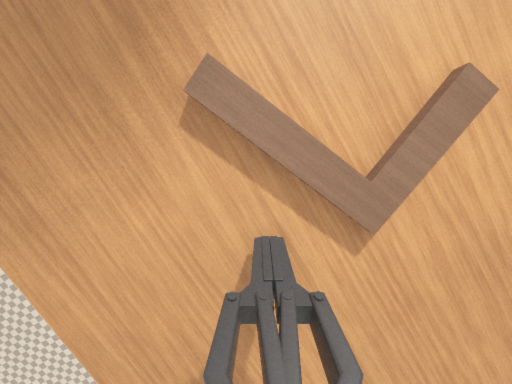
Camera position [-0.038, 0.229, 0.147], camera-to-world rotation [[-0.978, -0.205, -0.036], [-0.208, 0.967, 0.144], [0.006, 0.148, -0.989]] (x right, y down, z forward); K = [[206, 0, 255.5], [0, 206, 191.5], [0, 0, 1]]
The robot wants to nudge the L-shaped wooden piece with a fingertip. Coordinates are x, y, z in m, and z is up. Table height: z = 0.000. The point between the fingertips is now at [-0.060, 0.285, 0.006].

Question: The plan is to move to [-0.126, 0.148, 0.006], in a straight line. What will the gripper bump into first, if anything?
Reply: The L-shaped wooden piece

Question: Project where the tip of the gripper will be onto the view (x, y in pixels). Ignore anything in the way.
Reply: [416, 63]
